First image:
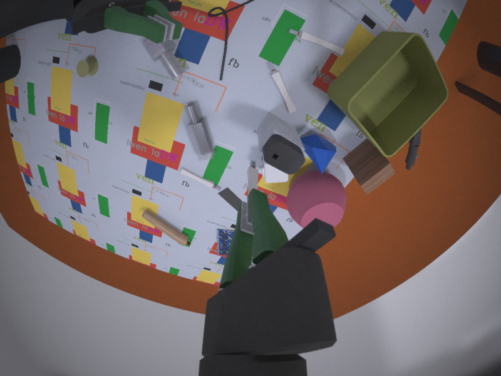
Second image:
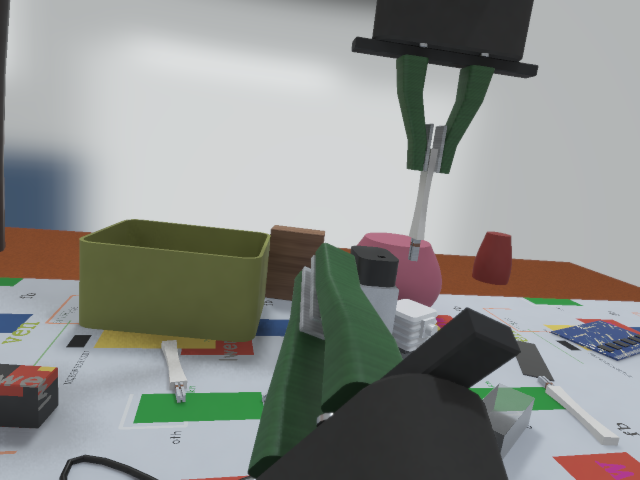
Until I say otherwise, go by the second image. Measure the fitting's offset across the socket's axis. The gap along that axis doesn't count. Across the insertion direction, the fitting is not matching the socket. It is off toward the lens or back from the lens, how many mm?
Toward the lens, 10.2 mm.

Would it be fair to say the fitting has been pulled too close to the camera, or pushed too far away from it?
pulled

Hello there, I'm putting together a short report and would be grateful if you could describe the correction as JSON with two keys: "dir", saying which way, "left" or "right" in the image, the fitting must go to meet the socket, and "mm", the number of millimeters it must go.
{"dir": "left", "mm": 19.0}
